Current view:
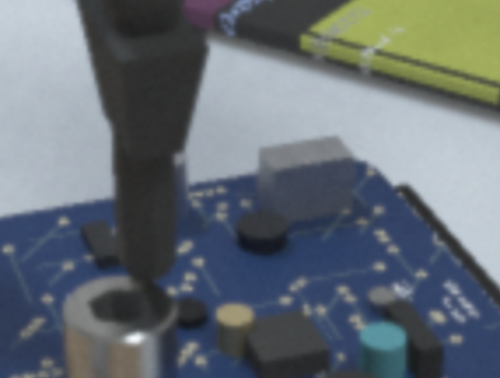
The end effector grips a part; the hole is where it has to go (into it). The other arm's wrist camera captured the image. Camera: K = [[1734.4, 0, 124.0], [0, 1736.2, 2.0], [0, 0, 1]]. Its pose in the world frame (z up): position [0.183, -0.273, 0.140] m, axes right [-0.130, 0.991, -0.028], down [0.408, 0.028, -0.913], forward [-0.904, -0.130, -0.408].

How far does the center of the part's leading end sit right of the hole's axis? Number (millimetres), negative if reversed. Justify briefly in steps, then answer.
Tip at (146, 271), hole at (119, 305)
Gap along the axis ≈ 1.2 mm
Pushed straight in, it lands at (147, 281)
Its miss has a component of 28.5 px right
Scale that way ≈ 9.93 px/mm
Offset = 28.5 / 9.93 = 2.9 mm
Answer: 2.9
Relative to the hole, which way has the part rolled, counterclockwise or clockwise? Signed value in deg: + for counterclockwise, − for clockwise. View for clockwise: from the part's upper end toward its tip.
0
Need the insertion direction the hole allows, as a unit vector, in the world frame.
[0.00, 0.00, -1.00]
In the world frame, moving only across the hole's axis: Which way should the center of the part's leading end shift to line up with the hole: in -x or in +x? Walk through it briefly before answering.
Move right ≈ -2.9 mm, along [-0.14, 0.99, 0.00]
Move away from the camera ≈ -4.2 mm, along [-0.99, -0.14, 0.00]
x: -2.9 × -0.14 + -4.2 × -0.99 = 4.6 mm
Answer: +x
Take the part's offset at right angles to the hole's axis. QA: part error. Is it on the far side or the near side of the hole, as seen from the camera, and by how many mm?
Far side, 4.2 mm
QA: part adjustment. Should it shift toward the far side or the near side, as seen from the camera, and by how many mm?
Near side, 4.2 mm
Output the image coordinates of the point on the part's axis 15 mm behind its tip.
(142, 141)
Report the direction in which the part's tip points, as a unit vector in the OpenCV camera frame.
[0.03, 0.91, 0.41]
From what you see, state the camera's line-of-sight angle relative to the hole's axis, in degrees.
56
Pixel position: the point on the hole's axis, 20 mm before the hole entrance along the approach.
(113, 128)
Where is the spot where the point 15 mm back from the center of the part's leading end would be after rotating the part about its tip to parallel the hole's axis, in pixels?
(143, 141)
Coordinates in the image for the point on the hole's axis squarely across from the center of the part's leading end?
(119, 295)
